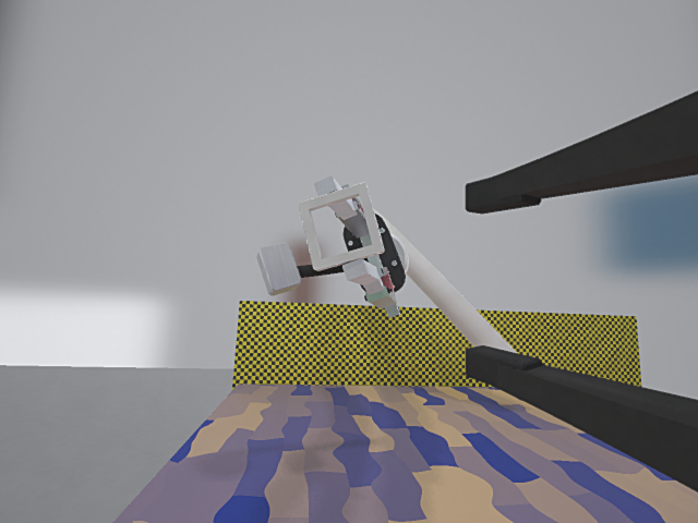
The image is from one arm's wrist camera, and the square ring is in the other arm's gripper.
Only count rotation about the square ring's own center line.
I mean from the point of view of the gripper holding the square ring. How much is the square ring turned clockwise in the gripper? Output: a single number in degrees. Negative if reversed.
-5
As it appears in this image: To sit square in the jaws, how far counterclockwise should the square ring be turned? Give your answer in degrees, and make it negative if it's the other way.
5
